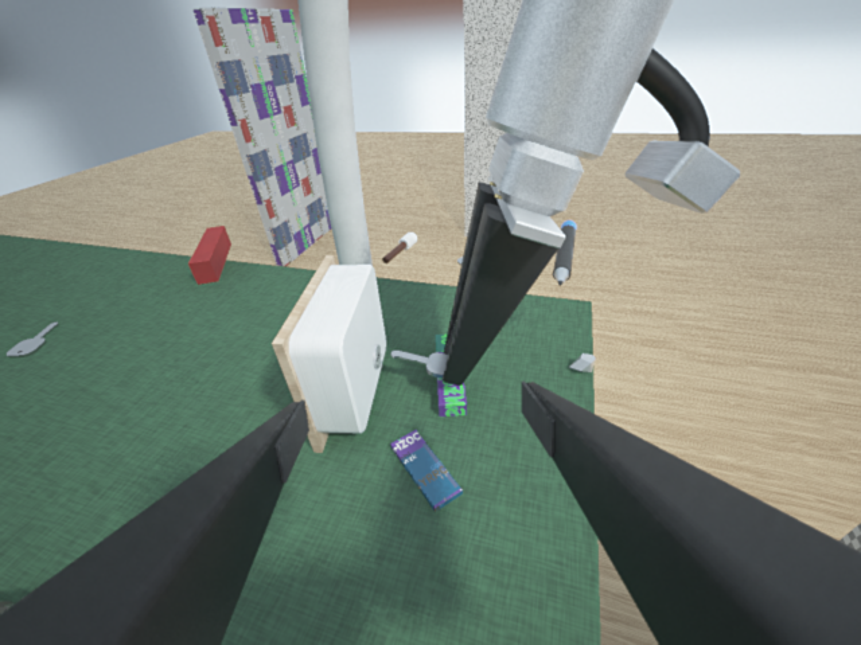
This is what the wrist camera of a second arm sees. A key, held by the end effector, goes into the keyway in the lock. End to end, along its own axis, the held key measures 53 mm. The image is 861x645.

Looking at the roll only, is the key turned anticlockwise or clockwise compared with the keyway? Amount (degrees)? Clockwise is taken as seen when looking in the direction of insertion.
Unclear from this view: probably between 30 degrees clockwise and 31 degrees anticlockwise. I'd look again from closer, or from another side.
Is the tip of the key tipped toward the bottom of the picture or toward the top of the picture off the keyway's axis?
Up
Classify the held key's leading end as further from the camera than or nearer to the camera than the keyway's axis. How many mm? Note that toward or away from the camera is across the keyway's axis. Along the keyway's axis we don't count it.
Can't tell exactly from this view: somewhere between 15 mm nearer and 4 mm further. A closer look or another angle would help.
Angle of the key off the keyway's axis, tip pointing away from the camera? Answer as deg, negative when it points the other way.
-1
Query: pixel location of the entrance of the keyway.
(378, 356)
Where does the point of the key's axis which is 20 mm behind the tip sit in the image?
(417, 359)
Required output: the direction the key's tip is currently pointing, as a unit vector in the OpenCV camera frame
[-0.97, -0.23, 0.09]
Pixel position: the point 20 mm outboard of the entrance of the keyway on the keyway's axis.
(404, 356)
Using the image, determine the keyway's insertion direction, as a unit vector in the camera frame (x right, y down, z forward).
[-1.00, 0.00, 0.09]
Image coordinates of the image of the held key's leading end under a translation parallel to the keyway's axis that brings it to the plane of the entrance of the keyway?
(377, 353)
